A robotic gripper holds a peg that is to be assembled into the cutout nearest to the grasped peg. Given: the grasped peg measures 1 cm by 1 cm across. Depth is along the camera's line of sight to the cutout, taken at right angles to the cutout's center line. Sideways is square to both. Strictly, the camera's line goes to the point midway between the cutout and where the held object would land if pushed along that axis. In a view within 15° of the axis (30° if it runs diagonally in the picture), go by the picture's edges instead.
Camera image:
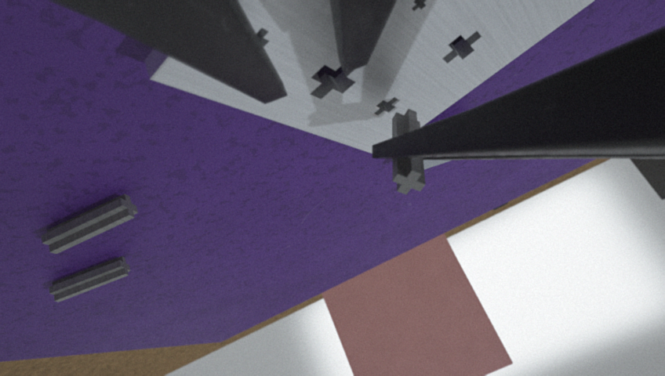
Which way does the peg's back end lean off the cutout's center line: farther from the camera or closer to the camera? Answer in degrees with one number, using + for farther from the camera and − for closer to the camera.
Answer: -32
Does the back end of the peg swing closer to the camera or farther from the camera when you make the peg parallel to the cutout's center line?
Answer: farther
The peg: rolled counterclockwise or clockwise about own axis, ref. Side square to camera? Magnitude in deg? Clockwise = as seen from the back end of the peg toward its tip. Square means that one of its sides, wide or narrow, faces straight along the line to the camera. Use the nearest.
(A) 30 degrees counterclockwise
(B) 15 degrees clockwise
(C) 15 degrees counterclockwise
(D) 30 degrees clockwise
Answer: D
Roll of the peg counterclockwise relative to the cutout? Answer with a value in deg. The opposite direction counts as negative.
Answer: 26
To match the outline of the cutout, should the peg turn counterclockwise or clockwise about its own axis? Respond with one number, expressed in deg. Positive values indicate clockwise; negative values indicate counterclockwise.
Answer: 26
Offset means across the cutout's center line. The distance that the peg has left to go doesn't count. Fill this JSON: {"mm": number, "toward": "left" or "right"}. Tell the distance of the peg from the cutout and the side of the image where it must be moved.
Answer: {"mm": 4.1, "toward": "left"}
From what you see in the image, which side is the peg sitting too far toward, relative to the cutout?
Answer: The right
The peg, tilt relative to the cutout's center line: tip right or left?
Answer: right
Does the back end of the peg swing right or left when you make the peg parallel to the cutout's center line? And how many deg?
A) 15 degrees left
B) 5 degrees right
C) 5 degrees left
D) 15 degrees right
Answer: D
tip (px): [406, 120]
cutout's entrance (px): [386, 107]
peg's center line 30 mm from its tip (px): [408, 171]
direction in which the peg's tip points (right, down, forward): [0.09, -0.68, 0.73]
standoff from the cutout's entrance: 8.5 mm
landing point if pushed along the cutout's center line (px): [396, 103]
